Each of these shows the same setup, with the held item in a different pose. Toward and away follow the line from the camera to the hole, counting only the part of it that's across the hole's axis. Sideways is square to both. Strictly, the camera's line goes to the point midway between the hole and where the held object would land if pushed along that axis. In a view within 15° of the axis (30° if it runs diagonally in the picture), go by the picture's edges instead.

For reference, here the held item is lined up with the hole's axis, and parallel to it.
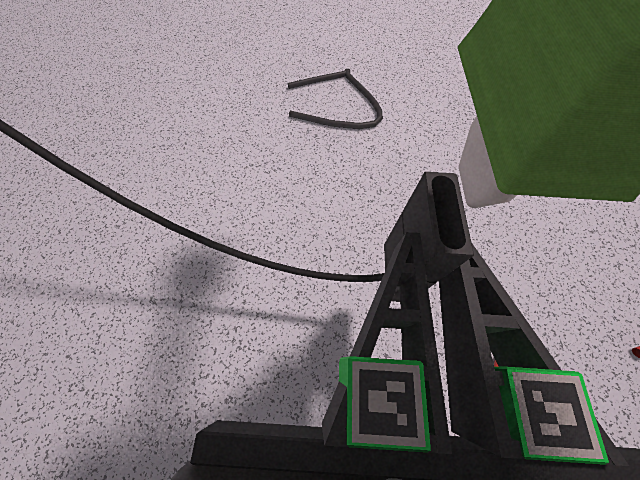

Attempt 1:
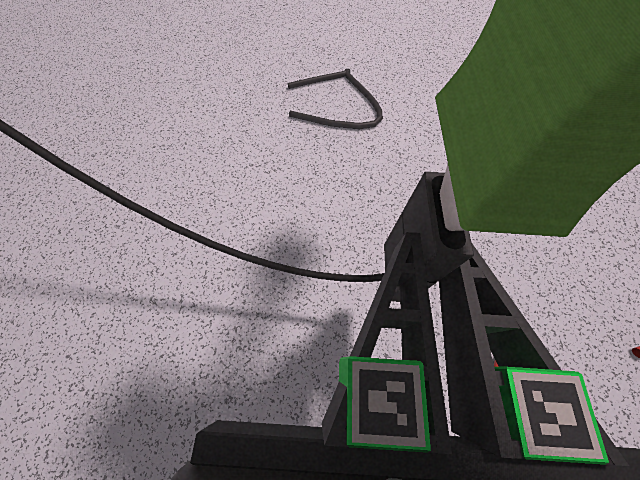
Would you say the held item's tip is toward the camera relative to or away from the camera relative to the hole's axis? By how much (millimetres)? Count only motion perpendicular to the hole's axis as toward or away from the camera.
0.0 mm

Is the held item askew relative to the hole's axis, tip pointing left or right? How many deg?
0°
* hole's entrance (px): (447, 209)
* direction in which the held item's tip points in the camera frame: [-0.03, 0.44, 0.90]
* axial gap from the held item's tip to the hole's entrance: 0.2 mm

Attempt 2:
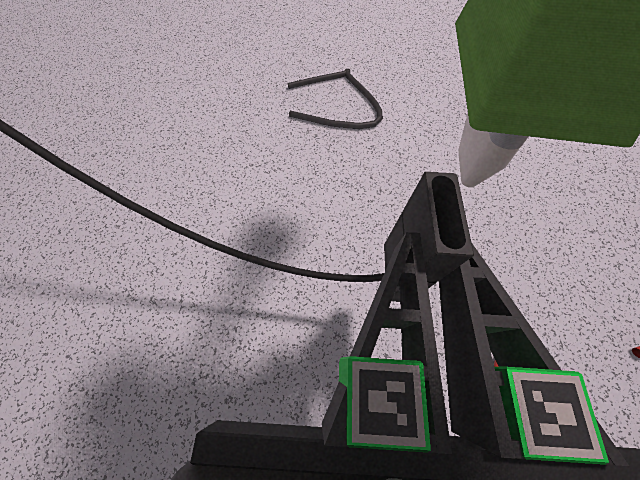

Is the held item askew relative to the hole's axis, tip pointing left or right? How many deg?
right, 6°
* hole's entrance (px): (447, 209)
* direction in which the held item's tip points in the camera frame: [0.01, 0.54, 0.84]
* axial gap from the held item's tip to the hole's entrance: 15.5 mm

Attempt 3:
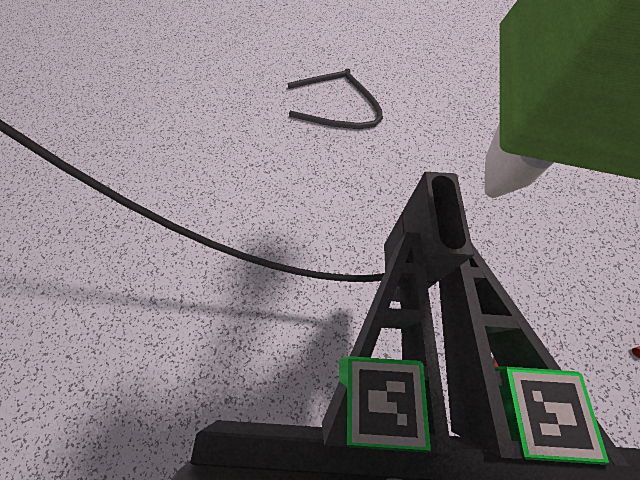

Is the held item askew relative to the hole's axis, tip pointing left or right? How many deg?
right, 3°
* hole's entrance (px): (447, 209)
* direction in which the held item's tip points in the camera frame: [0.01, 0.48, 0.88]
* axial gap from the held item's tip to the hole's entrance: 15.3 mm

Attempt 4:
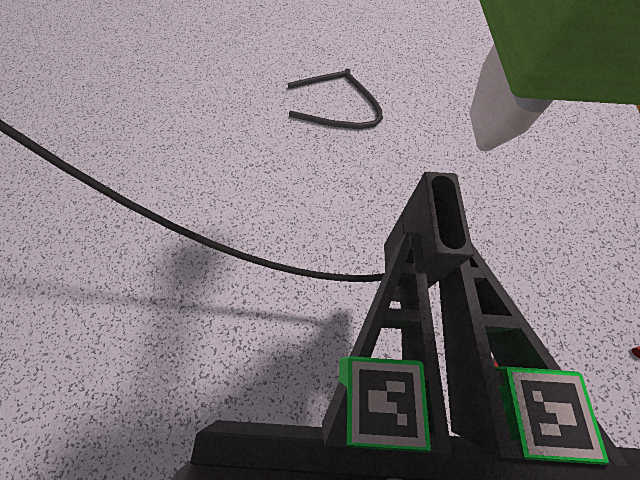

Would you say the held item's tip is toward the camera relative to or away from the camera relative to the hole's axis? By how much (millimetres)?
away, 7.6 mm

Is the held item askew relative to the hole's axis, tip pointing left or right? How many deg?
right, 1°
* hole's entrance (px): (447, 209)
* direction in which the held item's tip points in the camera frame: [0.00, 0.44, 0.90]
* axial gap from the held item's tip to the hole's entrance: 19.1 mm

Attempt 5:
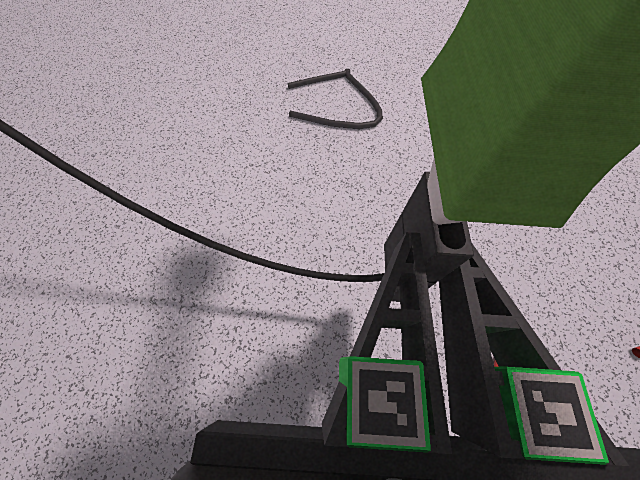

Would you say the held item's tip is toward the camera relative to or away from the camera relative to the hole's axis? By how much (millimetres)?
toward, 4.3 mm

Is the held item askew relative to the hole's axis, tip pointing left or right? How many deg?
left, 1°
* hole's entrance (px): (447, 209)
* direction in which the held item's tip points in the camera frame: [-0.04, 0.44, 0.90]
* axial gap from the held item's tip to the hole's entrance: 5.0 mm

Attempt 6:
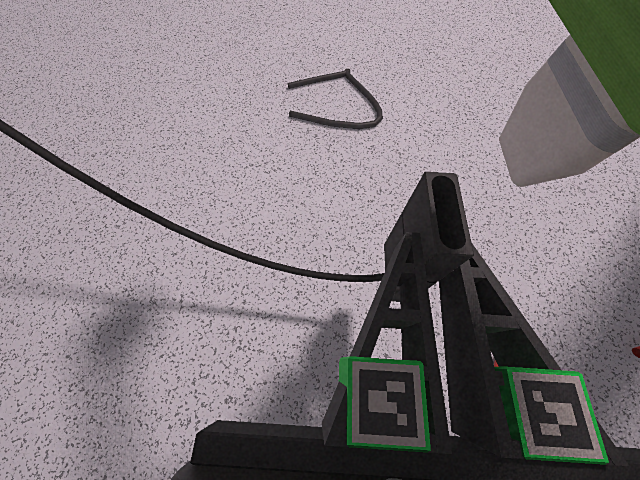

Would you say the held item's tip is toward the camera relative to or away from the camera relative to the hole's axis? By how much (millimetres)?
toward, 0.1 mm

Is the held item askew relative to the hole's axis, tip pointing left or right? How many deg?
left, 5°
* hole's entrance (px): (447, 209)
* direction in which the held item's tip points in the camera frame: [-0.16, 0.44, 0.88]
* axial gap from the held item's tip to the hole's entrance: 22.0 mm

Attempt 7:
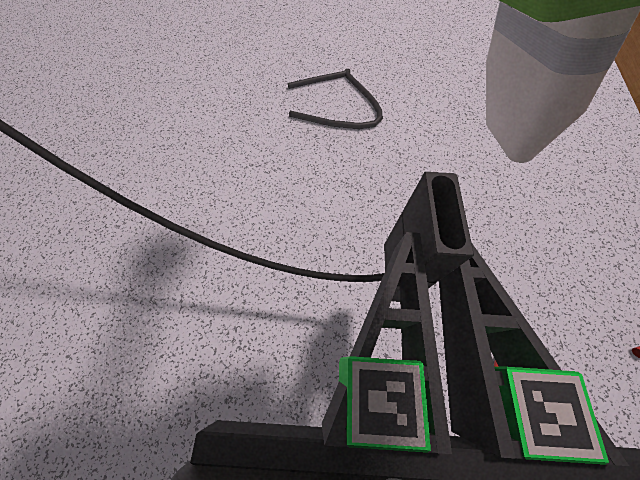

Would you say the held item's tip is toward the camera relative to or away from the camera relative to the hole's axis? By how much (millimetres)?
toward, 8.2 mm

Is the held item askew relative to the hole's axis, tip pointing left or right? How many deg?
right, 19°
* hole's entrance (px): (447, 209)
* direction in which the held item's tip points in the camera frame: [0.19, 0.64, 0.74]
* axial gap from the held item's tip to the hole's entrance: 30.7 mm
